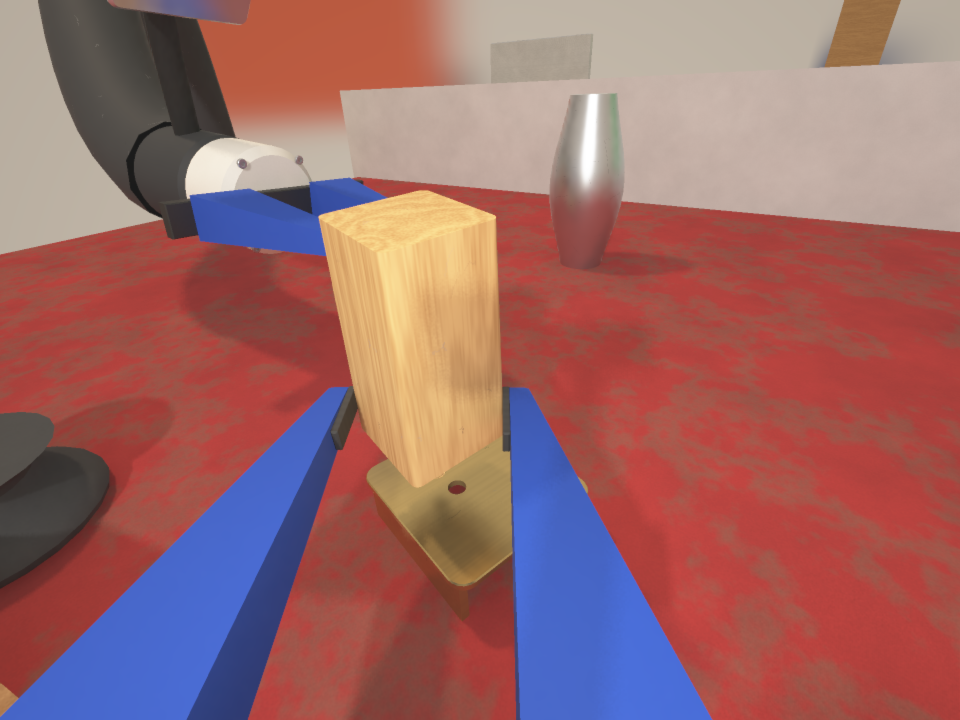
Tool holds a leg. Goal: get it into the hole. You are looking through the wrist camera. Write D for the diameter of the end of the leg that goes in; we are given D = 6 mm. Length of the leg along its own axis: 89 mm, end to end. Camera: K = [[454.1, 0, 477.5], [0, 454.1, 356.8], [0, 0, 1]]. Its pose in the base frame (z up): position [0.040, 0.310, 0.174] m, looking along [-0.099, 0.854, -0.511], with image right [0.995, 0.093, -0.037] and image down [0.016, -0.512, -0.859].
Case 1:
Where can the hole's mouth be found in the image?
(457, 487)

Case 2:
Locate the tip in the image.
(437, 472)

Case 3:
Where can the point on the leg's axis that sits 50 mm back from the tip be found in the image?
(422, 354)

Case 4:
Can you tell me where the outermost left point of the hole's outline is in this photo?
(447, 488)

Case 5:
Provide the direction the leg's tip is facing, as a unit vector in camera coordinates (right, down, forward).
[0.03, 0.81, 0.59]

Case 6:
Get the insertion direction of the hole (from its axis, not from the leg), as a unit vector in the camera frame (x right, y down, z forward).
[0.04, 0.86, 0.51]

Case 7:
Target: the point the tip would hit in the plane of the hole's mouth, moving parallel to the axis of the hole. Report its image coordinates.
(438, 487)

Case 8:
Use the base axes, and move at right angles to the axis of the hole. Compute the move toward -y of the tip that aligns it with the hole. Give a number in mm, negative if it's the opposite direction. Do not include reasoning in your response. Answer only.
-0.4

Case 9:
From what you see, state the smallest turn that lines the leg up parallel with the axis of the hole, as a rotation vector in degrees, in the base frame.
[-5, -1, 0]

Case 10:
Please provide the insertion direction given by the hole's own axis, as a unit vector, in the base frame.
[0.00, 0.00, -1.00]

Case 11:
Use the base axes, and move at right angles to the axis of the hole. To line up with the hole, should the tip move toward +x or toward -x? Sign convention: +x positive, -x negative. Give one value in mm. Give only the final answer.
+6.4

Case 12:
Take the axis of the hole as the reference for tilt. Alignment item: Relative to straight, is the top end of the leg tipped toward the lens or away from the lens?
The top end is tipped 5° toward the lens.
